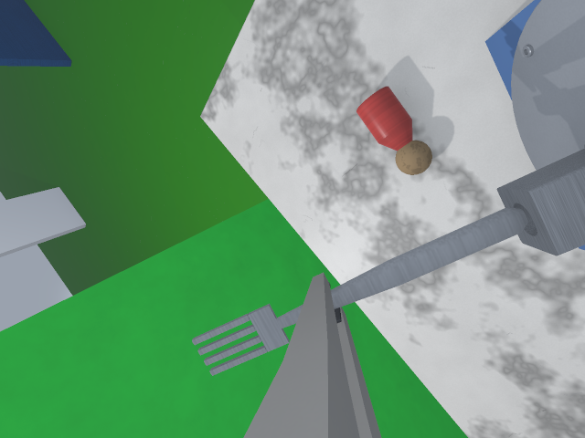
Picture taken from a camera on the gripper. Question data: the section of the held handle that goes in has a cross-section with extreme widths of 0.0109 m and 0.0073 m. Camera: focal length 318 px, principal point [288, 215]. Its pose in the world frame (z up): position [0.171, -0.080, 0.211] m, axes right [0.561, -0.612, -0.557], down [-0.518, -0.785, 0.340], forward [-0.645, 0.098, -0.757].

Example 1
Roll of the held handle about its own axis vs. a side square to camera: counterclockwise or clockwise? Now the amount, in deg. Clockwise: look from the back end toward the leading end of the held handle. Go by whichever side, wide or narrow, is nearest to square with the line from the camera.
clockwise, 23.6 degrees
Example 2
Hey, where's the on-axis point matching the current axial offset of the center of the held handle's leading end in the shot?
[524, 219]
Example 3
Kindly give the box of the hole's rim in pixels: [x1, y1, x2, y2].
[513, 203, 537, 236]
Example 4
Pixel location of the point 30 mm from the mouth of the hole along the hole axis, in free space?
[448, 252]
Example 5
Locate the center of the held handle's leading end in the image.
[522, 216]
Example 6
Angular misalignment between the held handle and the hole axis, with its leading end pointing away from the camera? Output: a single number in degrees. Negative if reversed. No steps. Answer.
2.5
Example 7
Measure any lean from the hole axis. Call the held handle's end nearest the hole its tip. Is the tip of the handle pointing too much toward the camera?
No
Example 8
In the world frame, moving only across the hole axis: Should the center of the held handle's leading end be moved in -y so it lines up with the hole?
yes
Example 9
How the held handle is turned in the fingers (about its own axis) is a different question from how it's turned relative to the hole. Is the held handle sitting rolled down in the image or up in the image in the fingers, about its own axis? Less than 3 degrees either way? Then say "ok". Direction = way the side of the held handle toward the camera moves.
ok
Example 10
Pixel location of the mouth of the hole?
[524, 219]
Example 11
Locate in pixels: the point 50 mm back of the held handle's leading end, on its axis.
[398, 270]
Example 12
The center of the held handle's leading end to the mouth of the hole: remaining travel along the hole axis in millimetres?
0.3 mm
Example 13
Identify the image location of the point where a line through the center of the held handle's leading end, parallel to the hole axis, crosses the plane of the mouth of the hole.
[523, 215]
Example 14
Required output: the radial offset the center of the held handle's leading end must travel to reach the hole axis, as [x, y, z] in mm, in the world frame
[-0.4, -1.6, -0.1]
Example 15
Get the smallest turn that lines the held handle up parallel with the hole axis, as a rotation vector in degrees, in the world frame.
[0, -2, 1]
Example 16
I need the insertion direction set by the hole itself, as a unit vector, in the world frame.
[0.84, -0.21, -0.51]
